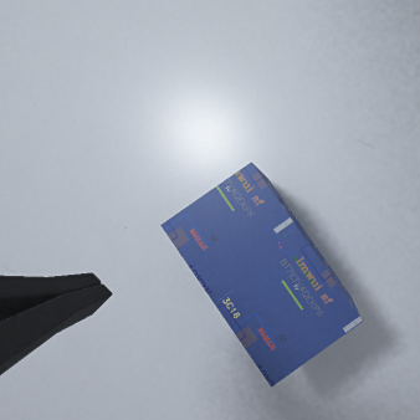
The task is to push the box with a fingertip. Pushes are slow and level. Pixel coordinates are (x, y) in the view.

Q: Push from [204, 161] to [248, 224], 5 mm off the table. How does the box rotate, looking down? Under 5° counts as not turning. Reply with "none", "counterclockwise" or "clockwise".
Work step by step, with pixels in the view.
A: In the view, it goes mostly down.
The center of mass is at [270, 266]. Projected to the push's height, it's at [275, 261].
The push's line passes through the center of mass.
Pushing down, through the center of mass, slides it with almost no turn.
Answer: none
